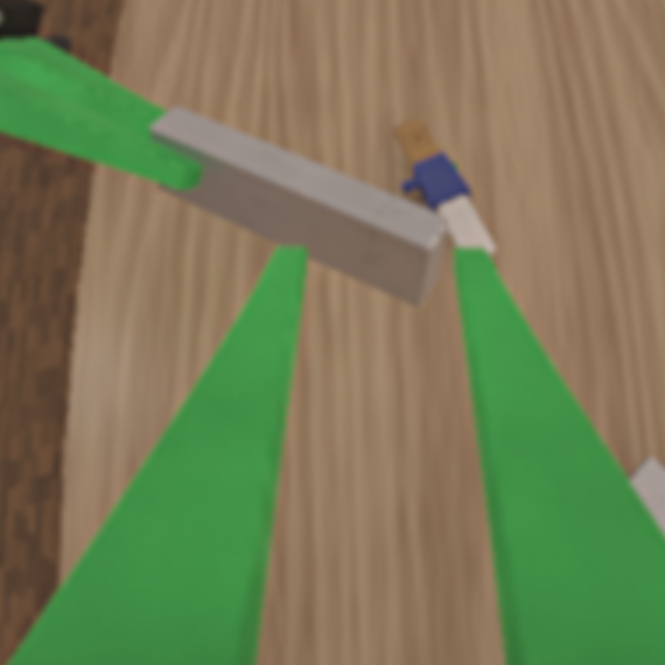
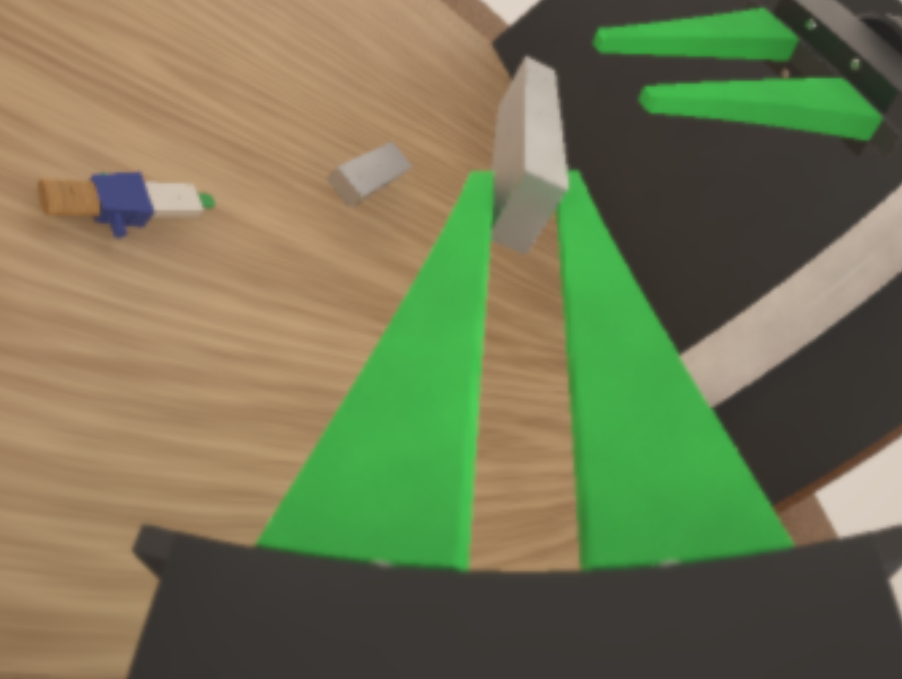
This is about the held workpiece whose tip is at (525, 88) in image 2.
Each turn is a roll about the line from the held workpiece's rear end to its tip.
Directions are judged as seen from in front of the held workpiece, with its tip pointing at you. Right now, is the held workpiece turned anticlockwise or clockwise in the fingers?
anticlockwise

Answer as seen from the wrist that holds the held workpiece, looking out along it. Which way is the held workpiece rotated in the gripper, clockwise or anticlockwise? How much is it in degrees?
27° clockwise

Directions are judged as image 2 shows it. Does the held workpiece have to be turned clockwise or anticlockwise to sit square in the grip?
anticlockwise

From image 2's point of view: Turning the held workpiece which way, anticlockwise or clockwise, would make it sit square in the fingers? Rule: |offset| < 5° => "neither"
anticlockwise
